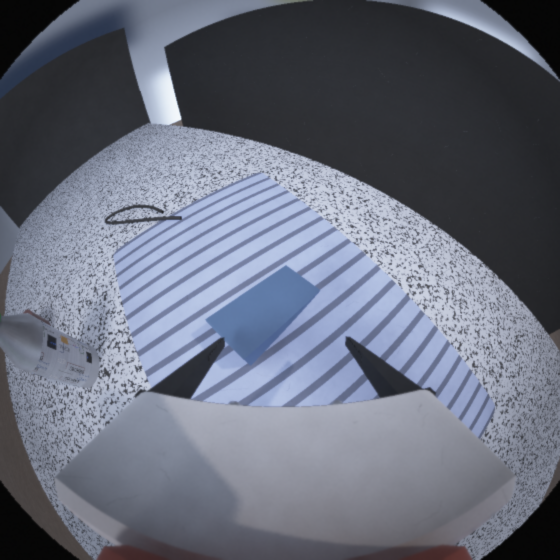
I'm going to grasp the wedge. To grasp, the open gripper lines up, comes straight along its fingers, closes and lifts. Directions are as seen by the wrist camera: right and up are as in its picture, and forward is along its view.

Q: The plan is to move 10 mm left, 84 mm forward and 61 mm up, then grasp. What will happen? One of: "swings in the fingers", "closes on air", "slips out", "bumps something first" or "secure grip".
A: closes on air
